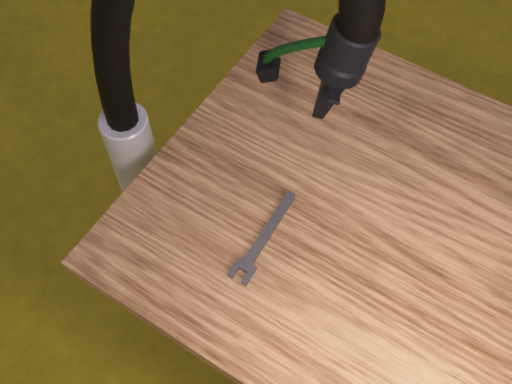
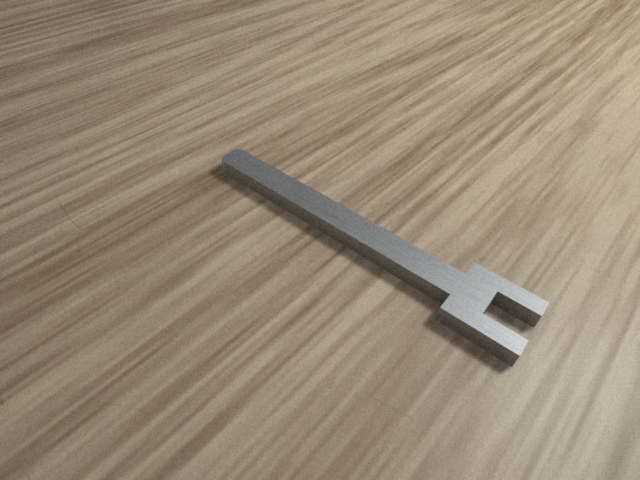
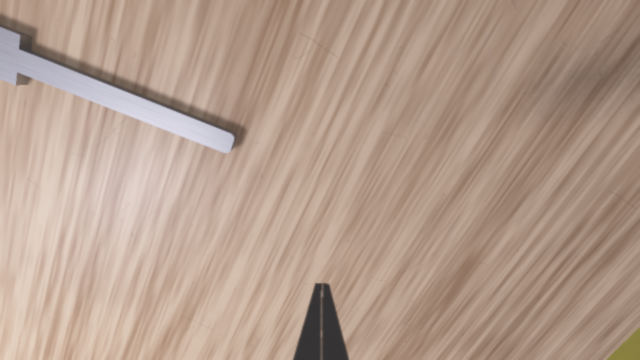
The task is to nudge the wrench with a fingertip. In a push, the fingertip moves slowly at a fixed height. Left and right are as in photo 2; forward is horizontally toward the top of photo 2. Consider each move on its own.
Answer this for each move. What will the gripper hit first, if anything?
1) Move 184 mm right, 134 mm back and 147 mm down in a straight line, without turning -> The wrench
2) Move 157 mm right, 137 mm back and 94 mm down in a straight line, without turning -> Nothing
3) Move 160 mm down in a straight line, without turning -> The table
